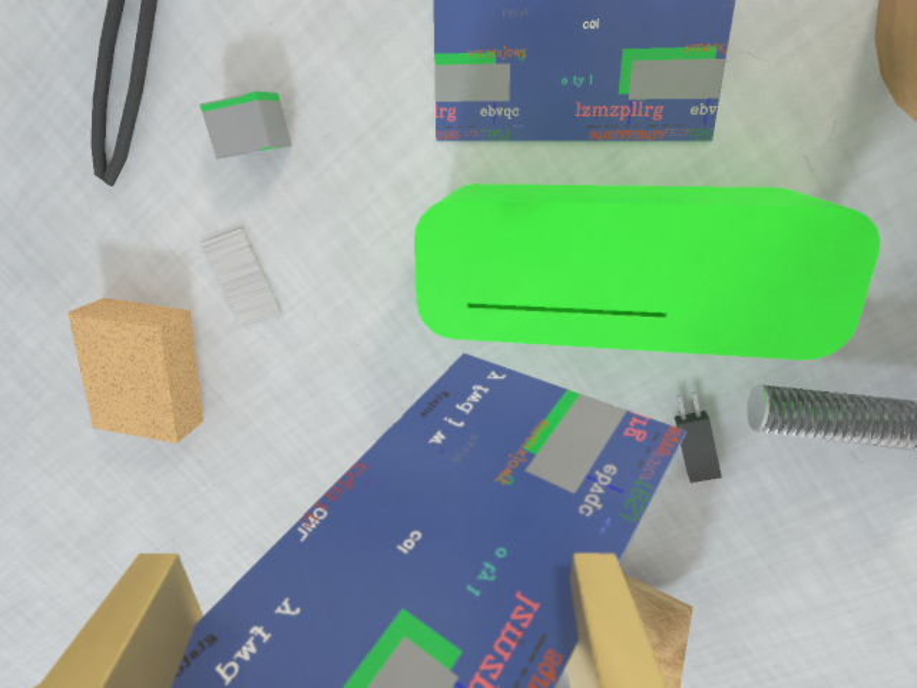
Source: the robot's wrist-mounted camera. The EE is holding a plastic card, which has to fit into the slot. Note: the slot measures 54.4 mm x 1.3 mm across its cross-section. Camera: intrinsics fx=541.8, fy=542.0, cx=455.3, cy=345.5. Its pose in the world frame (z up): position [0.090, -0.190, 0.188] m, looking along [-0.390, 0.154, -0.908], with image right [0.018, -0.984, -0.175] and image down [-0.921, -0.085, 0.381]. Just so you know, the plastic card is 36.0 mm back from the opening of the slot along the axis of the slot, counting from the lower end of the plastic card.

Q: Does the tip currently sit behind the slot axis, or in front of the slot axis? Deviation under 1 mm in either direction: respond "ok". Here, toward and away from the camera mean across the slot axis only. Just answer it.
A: behind
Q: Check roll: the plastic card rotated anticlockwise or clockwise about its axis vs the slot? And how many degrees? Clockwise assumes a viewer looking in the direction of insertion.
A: 1.5° anticlockwise
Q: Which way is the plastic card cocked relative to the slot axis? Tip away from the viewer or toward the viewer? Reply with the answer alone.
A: toward
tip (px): (562, 387)
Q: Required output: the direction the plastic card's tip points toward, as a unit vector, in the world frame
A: [0.32, -0.44, -0.84]
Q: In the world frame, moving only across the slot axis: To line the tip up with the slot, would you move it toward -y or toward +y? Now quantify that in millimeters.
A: 0.0 mm
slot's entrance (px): (563, 310)
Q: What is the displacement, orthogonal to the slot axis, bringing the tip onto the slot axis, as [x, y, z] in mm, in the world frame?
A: [5.9, 0.0, 0.0]
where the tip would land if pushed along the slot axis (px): (561, 330)
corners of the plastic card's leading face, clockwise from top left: (468, 353), (679, 427), (678, 430), (469, 356)
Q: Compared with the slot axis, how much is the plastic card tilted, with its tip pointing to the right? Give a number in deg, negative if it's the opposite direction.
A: 28.2
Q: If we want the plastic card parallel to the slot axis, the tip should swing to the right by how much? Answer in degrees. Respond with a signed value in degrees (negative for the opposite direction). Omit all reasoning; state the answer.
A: -28.2
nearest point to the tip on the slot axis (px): (564, 363)
